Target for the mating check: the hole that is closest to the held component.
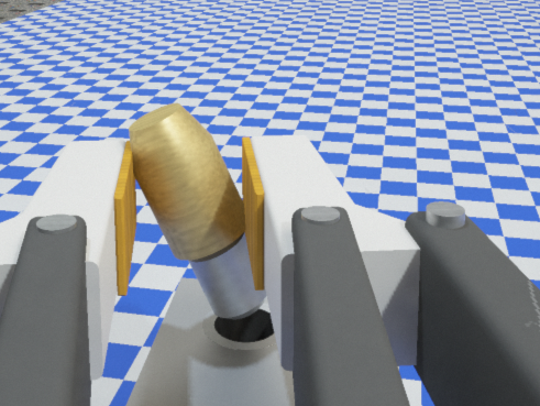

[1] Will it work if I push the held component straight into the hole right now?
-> Not yet. Tilt the held component's back end 24 deg right, pivoting on its tip. Then slide it straight in.
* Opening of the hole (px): [246, 324]
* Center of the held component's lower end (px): [245, 304]
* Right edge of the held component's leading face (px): [265, 296]
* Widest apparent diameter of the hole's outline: 64 px
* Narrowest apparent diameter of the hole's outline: 36 px
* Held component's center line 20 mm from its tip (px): [196, 203]
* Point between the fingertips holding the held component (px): [189, 180]
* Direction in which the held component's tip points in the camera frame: [0.40, 0.90, 0.18]
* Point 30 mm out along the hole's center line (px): [245, 156]
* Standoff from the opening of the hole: 3.6 mm
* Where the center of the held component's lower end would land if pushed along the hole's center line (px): [245, 324]
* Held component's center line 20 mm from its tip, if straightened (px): [244, 193]
